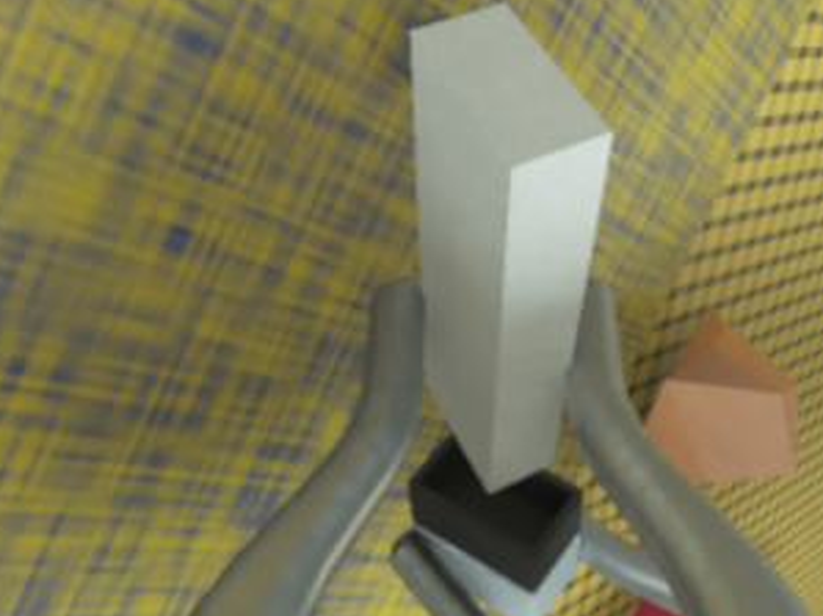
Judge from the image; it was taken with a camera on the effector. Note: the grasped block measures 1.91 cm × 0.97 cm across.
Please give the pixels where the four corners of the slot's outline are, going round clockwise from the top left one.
(461, 432), (573, 494), (532, 550), (417, 482)

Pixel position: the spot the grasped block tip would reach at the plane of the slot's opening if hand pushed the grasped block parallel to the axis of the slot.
(489, 497)

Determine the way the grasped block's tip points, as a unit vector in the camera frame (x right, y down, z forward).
[-0.05, 0.57, 0.82]

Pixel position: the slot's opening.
(495, 488)

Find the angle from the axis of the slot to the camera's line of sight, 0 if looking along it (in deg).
33.5°

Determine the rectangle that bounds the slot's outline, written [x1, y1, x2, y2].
[417, 432, 573, 550]

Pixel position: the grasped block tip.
(487, 422)

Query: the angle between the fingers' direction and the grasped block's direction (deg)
82.3°

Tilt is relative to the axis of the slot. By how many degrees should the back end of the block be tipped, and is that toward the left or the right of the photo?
2.5°, toward the left.

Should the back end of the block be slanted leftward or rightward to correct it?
It should be slanted leftward.

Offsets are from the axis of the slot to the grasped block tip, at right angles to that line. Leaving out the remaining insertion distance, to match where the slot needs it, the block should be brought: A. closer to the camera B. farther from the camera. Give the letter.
B

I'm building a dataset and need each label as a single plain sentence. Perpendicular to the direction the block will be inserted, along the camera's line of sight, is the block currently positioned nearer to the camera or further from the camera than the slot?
It is positioned nearer to the camera.

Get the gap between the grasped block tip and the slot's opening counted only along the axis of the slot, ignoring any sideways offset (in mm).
18.8 mm

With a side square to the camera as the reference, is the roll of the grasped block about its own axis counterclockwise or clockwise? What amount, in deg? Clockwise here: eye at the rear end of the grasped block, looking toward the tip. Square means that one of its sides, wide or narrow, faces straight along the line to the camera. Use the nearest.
Counterclockwise, 30.8°

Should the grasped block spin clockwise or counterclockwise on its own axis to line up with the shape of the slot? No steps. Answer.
Counterclockwise

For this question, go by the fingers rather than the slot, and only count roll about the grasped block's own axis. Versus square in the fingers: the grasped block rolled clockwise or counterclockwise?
Counterclockwise

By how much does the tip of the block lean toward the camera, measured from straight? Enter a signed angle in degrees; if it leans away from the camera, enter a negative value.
-7.7°

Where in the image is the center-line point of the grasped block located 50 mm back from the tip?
(503, 161)

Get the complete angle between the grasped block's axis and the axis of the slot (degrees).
8.1°
